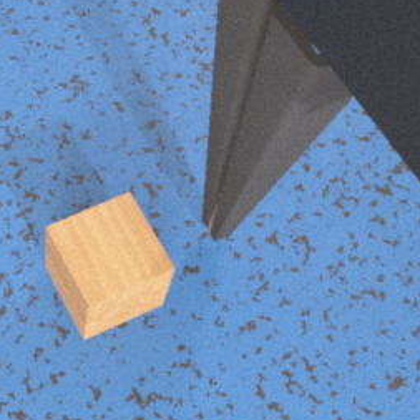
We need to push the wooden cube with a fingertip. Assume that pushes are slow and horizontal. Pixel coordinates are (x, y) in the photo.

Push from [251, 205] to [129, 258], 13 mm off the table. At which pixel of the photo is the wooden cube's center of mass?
[106, 267]

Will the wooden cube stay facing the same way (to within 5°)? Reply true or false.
true
